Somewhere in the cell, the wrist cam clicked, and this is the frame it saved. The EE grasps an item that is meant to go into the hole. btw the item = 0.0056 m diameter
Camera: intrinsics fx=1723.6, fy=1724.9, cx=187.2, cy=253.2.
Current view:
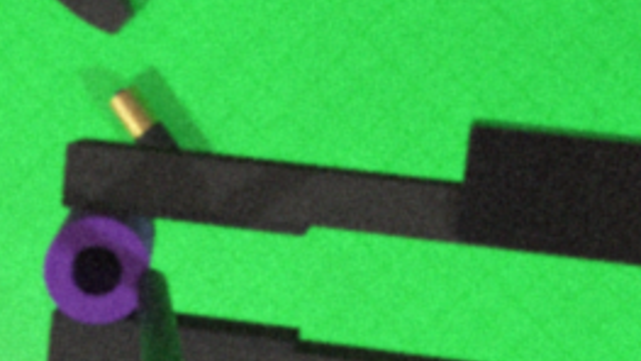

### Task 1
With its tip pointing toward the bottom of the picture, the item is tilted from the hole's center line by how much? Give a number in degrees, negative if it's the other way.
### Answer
-1
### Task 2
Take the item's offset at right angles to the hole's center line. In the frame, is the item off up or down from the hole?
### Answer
down
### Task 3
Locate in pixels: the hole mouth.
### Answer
(96, 270)
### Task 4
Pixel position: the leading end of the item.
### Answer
(152, 284)
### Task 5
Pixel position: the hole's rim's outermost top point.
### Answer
(96, 244)
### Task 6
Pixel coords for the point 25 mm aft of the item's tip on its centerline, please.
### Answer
(156, 313)
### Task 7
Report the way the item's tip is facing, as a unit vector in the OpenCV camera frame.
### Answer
[-0.04, -0.16, 0.99]
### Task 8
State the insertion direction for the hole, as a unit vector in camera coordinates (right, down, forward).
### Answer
[0.00, -0.15, 0.99]
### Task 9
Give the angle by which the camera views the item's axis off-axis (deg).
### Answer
10
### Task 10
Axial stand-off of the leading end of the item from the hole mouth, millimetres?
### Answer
Can't tell exactly when looking along the axis: roughly 0 to 15 mm. A side view would help.
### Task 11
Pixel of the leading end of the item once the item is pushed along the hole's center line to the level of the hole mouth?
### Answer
(152, 284)
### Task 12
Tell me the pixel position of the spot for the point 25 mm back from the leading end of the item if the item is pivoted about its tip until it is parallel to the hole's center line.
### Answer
(148, 311)
